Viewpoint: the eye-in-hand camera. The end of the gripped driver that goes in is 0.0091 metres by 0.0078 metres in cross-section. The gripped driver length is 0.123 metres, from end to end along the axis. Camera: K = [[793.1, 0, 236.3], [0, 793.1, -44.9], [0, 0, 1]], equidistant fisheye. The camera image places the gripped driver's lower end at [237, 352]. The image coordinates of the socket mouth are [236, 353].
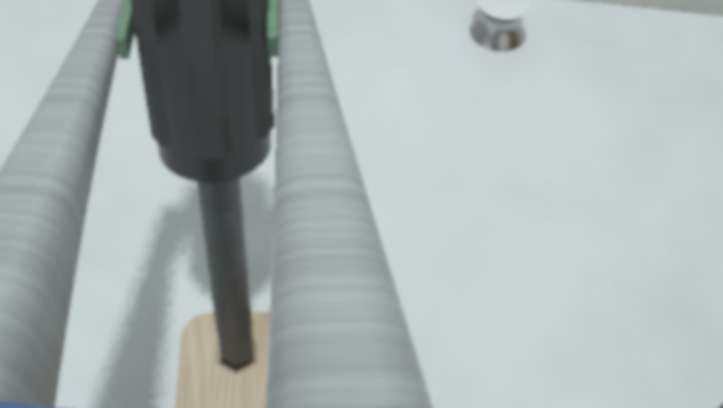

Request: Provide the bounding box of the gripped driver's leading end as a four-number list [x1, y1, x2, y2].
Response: [223, 341, 250, 363]
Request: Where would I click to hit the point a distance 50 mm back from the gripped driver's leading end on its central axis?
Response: [223, 224]
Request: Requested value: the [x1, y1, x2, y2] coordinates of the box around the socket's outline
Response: [219, 337, 253, 369]
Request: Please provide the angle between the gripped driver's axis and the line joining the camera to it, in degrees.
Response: 34°
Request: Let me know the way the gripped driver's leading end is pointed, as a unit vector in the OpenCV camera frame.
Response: [0.06, 0.88, 0.46]
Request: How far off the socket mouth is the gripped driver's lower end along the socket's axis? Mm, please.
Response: 1 mm
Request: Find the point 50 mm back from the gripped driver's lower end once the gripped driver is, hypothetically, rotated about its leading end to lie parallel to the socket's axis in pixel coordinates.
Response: [220, 251]
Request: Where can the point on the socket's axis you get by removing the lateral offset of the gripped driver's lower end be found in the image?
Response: [236, 352]
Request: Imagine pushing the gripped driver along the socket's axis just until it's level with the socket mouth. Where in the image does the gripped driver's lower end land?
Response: [237, 353]
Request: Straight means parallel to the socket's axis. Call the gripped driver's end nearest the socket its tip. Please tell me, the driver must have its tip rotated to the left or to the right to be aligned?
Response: To the right.
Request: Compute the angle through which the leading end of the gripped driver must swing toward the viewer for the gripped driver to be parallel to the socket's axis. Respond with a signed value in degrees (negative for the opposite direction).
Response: -8
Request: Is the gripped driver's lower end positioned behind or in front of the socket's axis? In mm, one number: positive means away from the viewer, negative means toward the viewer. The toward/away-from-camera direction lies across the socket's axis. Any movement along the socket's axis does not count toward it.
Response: 0
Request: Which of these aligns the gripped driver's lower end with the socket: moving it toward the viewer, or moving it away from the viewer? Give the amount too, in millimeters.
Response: 0 mm
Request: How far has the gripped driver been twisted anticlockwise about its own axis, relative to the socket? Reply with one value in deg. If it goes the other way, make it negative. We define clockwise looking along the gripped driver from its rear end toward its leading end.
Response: -1
